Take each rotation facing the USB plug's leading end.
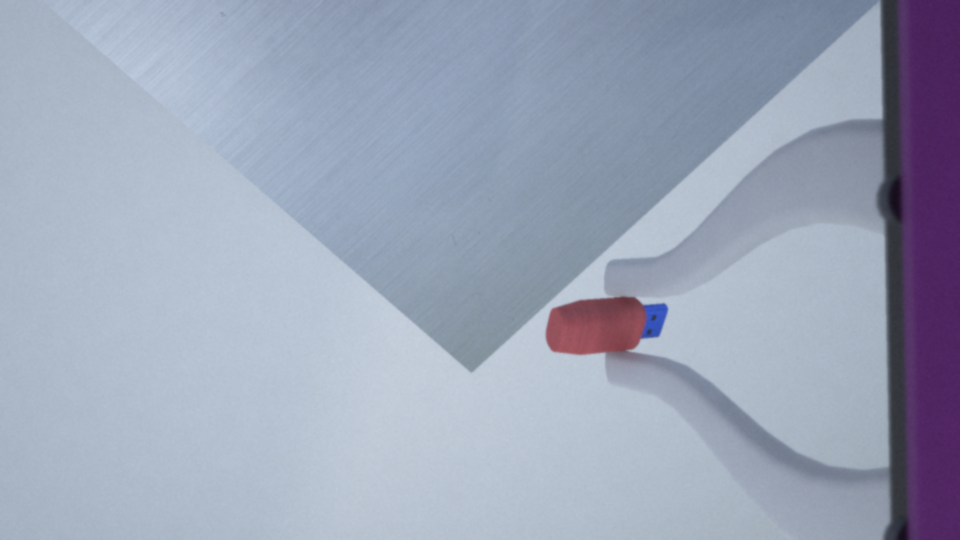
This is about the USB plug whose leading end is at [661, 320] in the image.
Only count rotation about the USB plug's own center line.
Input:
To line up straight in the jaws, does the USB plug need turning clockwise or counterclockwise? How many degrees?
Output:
Clockwise, 31°

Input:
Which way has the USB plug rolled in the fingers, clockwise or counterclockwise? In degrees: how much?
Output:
Counterclockwise, 31°
